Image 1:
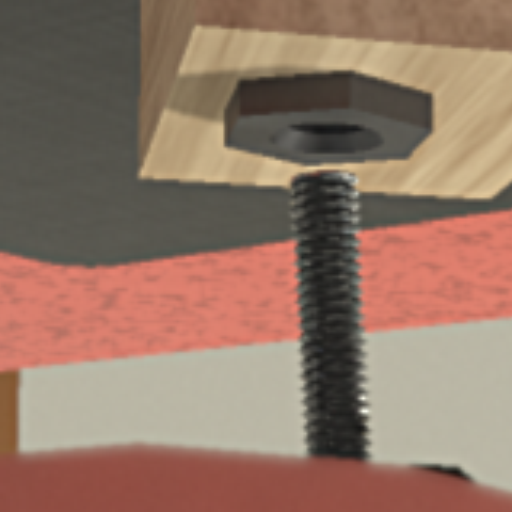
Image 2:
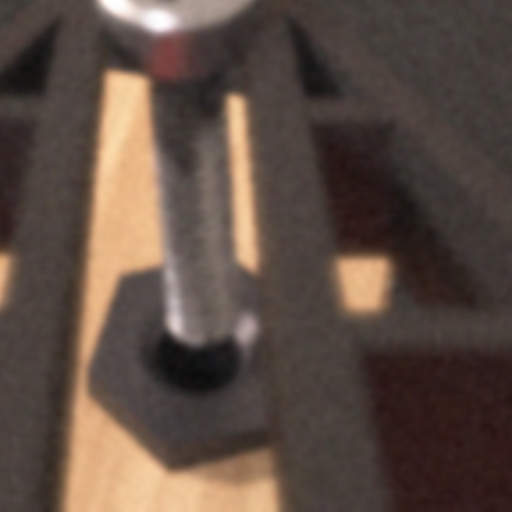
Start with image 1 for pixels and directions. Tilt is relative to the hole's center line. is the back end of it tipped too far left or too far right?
right

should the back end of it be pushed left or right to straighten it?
left
